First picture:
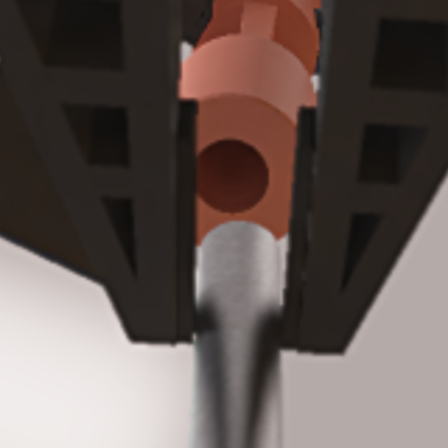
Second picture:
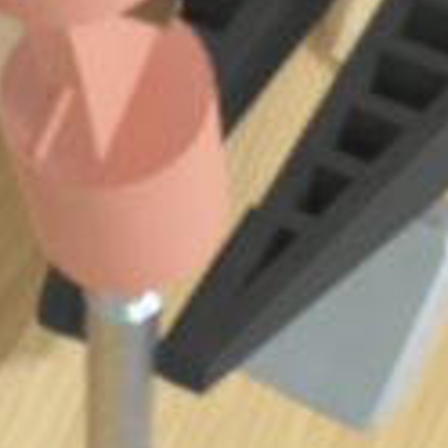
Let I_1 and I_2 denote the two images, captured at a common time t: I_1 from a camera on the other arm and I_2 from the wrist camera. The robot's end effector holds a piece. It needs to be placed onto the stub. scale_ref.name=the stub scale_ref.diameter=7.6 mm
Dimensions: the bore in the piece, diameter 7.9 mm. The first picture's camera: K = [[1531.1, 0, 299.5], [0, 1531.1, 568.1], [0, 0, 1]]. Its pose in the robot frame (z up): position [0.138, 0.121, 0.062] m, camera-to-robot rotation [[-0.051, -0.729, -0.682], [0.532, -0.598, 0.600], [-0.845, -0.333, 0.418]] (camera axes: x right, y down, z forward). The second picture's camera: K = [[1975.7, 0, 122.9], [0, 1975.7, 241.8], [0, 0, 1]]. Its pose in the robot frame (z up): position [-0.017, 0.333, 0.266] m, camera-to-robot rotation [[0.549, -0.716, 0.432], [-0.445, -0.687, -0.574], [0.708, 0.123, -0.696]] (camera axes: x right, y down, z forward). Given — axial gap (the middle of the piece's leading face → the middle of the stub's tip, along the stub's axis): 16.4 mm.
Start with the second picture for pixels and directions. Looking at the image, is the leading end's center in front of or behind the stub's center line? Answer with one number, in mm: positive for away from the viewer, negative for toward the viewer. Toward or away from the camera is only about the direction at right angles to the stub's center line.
-1.7
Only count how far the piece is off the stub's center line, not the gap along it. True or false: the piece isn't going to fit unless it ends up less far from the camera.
False
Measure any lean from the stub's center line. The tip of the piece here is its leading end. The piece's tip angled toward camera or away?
away
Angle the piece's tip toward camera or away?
toward
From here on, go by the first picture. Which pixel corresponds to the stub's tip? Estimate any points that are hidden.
x=240, y=251
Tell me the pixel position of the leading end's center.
x=230, y=176
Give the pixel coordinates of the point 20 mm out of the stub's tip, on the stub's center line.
x=242, y=148
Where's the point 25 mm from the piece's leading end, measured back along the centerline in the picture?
x=245, y=100
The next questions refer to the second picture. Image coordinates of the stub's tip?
x=123, y=281
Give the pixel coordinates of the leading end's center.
x=130, y=206
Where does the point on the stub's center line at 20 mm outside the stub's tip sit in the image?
x=126, y=167
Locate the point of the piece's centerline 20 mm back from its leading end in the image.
x=105, y=97
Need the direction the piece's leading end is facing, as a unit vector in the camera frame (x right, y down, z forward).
[0.10, 0.41, 0.91]
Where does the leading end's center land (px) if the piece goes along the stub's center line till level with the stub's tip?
x=127, y=297
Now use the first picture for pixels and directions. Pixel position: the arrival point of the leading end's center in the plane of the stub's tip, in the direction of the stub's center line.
x=227, y=262
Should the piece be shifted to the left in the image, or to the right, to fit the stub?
It should be shifted to the right.
